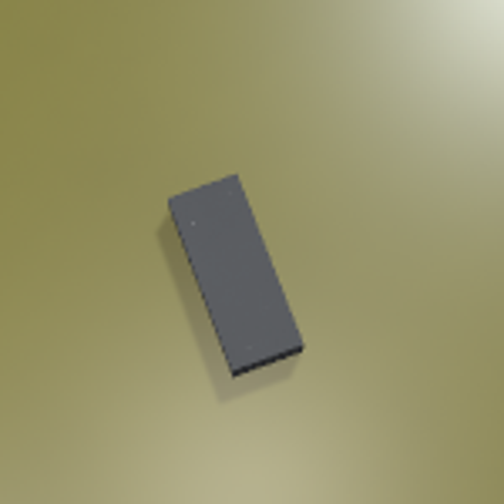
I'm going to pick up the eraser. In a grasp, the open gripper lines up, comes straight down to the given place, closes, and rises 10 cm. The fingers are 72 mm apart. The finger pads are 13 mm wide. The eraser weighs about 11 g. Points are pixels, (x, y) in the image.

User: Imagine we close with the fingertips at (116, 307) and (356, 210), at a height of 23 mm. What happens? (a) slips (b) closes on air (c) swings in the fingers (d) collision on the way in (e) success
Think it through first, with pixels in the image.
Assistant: Way in: clear.
Between the pads: nothing. They close 11 mm short of it.
Answer: b
